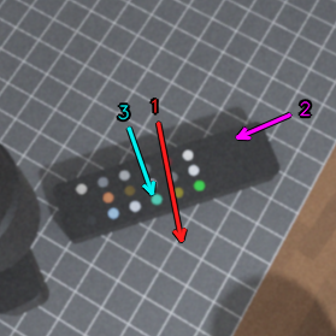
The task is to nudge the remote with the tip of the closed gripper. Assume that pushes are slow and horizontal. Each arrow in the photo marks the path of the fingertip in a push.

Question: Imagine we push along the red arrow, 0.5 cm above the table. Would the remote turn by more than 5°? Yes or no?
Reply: Yes
